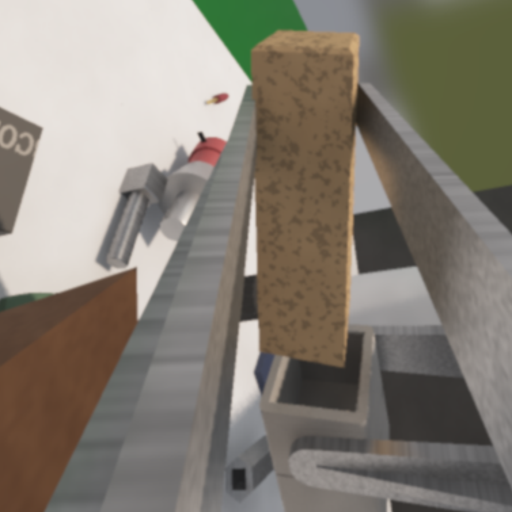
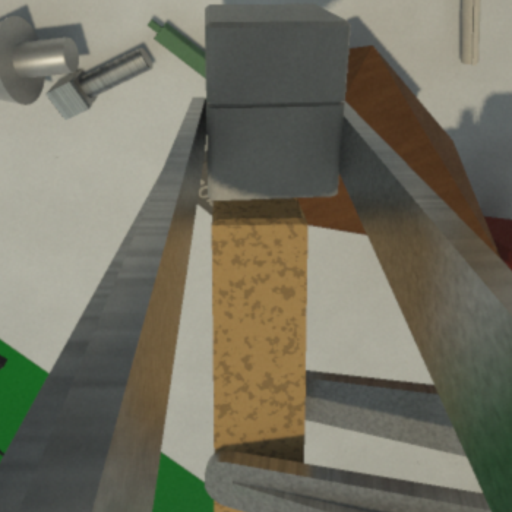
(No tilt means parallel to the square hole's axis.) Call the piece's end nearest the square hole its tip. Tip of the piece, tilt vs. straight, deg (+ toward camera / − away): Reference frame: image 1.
-3.5°
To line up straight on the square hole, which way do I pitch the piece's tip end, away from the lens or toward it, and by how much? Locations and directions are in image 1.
Toward the lens, 3.5°
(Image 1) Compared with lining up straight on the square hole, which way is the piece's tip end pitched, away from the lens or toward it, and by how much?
Away from the lens, 3.5°
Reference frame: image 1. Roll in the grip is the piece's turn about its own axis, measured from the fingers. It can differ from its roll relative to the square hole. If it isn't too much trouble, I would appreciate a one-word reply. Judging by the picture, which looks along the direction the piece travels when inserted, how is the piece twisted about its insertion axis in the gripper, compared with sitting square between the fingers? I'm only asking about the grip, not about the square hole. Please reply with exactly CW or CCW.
CW
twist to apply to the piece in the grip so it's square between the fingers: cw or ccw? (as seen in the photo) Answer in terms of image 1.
ccw
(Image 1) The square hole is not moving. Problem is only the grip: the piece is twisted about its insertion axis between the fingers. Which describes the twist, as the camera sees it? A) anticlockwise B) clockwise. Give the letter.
B
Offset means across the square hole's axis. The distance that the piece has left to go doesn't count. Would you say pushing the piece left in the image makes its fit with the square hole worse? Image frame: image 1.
Yes
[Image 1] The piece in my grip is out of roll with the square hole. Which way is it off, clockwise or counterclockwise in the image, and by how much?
Counterclockwise, by 2.8°.
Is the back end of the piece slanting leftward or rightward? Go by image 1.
It slants rightward.
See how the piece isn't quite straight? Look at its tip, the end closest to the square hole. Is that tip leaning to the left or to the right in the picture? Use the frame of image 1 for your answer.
Left
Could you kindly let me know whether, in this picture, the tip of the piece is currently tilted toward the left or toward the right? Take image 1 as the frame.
The tip is tilted toward the left.
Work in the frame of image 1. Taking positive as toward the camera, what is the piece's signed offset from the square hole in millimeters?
-2.8 mm
